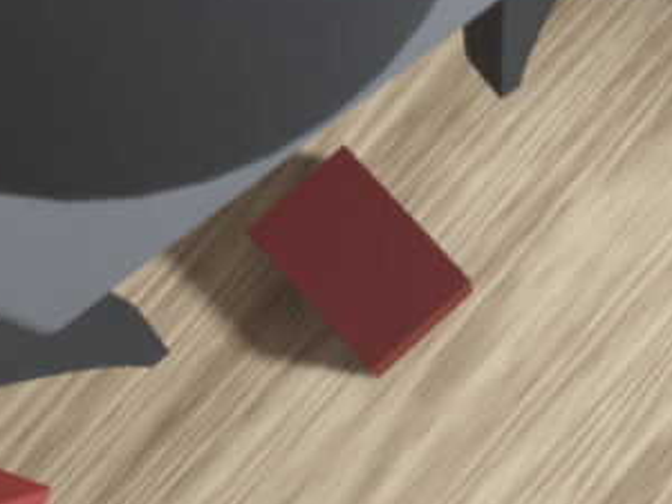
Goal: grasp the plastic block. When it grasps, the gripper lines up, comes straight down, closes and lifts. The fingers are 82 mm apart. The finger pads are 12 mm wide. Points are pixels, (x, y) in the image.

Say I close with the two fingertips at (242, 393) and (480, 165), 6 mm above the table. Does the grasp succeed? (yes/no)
yes
